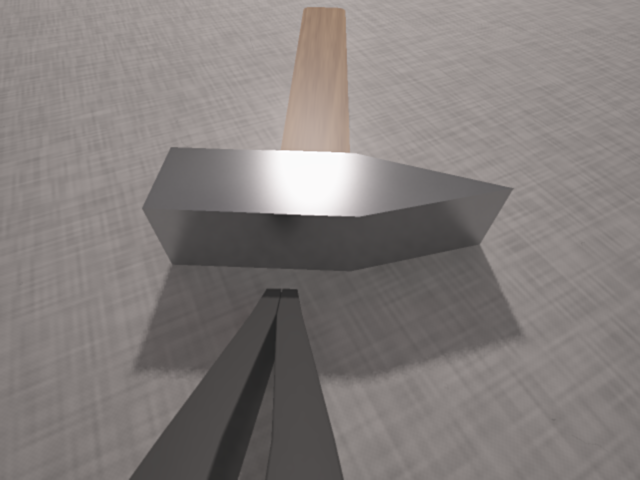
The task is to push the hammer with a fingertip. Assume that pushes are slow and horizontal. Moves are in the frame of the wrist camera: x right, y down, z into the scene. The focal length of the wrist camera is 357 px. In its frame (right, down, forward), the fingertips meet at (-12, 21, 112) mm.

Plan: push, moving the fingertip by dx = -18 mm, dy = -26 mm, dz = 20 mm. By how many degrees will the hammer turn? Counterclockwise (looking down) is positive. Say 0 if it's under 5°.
-18

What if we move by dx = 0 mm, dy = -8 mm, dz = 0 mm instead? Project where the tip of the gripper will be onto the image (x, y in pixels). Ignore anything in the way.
(282, 280)
